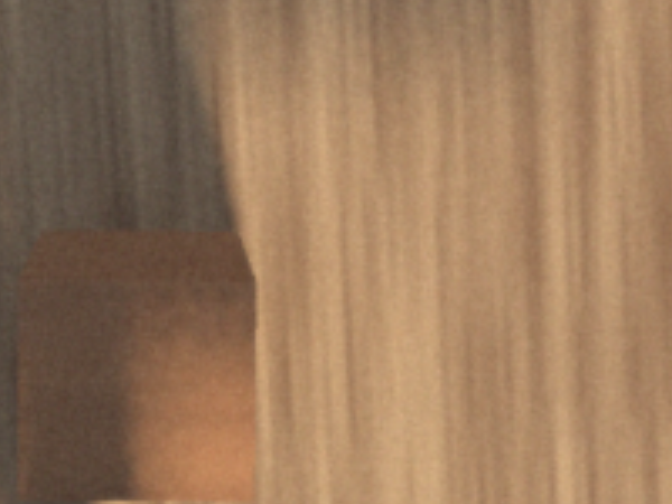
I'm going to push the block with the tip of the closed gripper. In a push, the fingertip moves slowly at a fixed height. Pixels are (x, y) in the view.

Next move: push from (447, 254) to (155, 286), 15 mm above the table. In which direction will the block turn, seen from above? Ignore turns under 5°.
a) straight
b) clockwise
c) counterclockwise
c

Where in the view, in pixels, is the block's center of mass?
(138, 353)

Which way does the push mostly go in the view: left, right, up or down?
left
